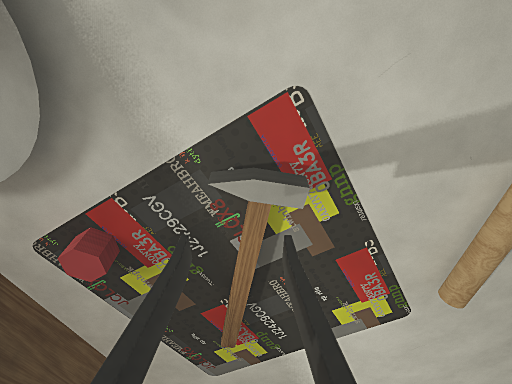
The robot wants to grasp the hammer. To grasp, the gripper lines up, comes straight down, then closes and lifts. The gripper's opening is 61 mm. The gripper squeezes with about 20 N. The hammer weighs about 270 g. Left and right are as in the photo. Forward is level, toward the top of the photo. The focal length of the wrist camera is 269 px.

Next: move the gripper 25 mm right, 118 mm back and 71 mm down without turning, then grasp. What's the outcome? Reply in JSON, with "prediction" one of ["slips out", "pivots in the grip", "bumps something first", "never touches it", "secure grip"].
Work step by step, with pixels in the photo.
Open fingertips: (238, 281) and (293, 281)
Their height above the table: 6 mm
Way in: a finger hits the hammer at (238, 281).
Answer: {"prediction": "bumps something first"}

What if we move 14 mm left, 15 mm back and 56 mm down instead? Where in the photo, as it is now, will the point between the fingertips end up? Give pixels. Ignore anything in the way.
(224, 214)

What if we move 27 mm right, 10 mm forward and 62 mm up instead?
(289, 328)

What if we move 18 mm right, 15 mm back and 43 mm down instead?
(262, 224)

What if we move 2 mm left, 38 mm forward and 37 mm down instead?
(234, 170)

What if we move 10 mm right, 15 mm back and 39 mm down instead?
(252, 227)

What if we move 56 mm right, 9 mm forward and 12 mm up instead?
(327, 250)

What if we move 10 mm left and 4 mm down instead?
(222, 243)

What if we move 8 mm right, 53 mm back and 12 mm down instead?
(250, 285)
